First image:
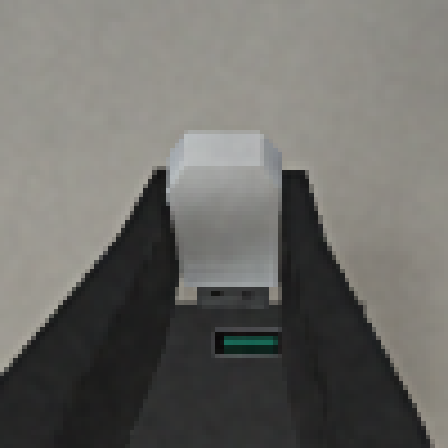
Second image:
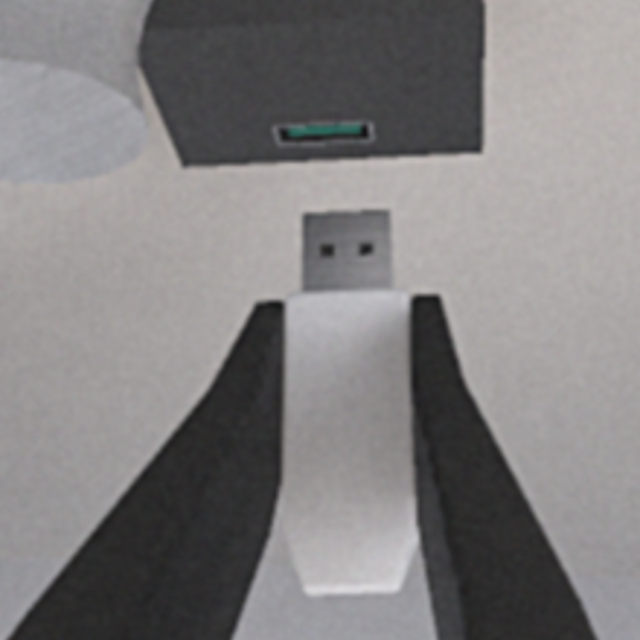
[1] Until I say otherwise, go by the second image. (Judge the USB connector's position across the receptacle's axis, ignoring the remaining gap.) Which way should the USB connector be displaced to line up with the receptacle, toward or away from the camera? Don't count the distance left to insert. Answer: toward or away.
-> toward

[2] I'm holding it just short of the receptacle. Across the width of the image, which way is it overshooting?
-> To the right.
